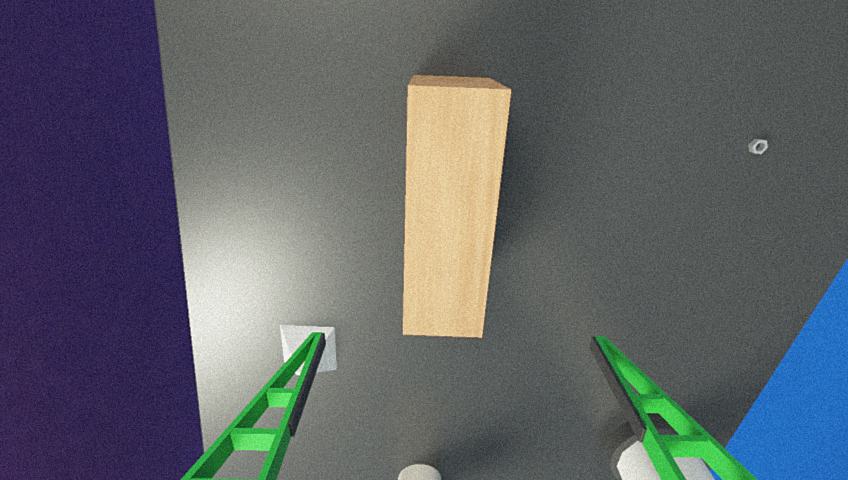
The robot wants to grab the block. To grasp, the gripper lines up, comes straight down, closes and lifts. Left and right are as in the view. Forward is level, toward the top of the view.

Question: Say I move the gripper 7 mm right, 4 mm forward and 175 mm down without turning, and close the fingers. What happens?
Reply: It's held firmly, and lifts cleanly.
